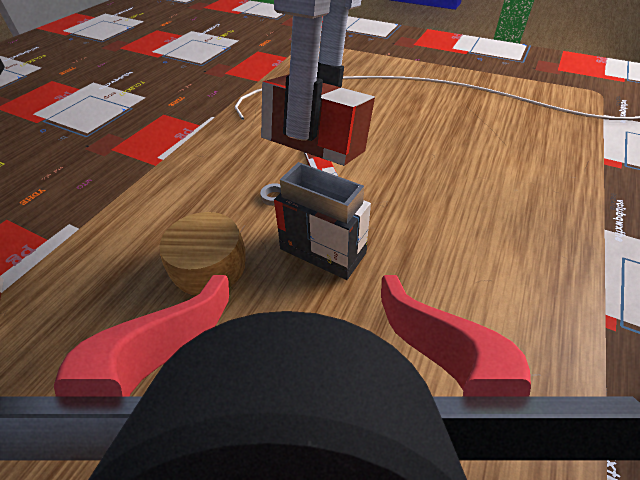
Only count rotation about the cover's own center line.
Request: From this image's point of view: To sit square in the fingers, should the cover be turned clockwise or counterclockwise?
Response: counterclockwise
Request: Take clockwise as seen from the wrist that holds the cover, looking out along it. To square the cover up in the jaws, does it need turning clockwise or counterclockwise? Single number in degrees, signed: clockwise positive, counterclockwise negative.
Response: -11
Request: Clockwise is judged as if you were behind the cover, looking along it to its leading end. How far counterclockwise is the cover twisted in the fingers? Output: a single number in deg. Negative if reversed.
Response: -11
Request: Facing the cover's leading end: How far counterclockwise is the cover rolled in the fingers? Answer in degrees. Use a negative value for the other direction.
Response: 11
